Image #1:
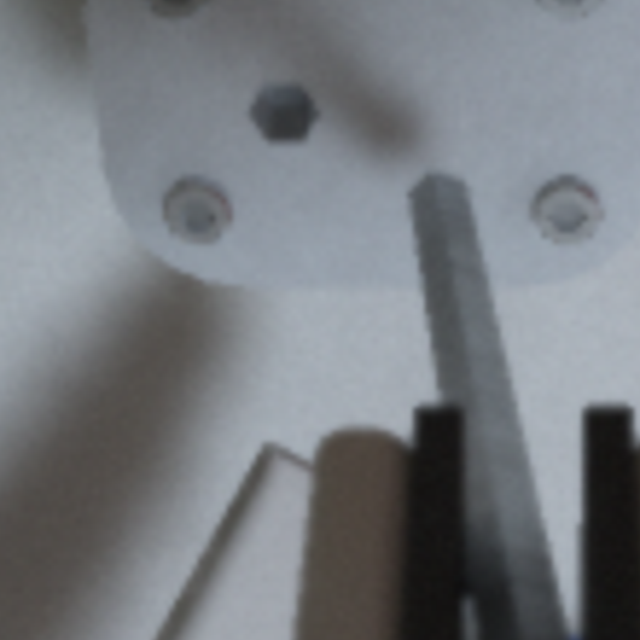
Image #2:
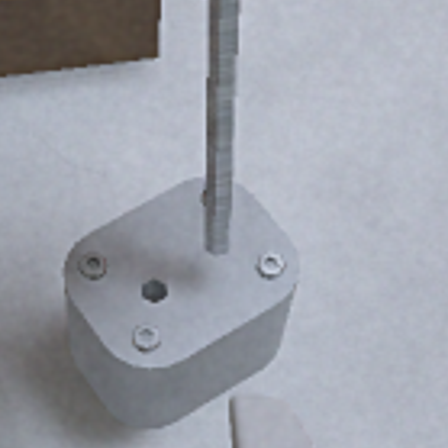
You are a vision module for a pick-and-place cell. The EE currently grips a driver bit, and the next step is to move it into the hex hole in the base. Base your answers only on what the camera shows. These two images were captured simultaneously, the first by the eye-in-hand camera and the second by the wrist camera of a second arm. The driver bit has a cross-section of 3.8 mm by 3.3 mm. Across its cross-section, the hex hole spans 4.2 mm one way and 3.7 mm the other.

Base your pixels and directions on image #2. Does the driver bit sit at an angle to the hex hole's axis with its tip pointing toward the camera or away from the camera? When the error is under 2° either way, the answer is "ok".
Toward
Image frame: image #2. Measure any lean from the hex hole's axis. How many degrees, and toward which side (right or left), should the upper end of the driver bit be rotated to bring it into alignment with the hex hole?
4° to the right
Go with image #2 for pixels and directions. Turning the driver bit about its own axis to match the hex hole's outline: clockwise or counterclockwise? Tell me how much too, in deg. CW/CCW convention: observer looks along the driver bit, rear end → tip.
Counterclockwise, 19°
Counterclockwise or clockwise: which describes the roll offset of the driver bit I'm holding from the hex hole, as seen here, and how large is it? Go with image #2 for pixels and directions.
Clockwise, 19°.
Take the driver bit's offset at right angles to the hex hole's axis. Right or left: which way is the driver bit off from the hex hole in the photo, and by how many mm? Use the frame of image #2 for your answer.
Right, 8.5 mm
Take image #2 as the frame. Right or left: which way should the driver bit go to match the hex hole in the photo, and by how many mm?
Left, 8.5 mm
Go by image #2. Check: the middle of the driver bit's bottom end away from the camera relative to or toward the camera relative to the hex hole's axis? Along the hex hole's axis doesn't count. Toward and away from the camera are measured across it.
Away
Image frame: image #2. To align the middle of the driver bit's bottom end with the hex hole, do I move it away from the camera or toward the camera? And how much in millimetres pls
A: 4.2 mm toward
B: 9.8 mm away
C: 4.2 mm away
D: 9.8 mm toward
A
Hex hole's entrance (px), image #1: (283, 113)
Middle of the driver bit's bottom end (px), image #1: (439, 200)
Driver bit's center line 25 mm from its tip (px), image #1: (467, 347)
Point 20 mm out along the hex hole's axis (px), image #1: (255, 286)
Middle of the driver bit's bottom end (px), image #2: (217, 247)
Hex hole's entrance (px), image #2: (154, 291)
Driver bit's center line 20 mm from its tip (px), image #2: (220, 141)
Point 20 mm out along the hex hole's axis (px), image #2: (158, 217)
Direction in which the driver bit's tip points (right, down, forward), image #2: [0.05, 0.63, 0.77]
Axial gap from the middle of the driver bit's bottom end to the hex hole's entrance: 6.8 mm
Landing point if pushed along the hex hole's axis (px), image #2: (214, 271)
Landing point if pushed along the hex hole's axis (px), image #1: (442, 145)
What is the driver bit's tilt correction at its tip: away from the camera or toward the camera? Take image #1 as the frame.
The tip needs 13° toward the camera.
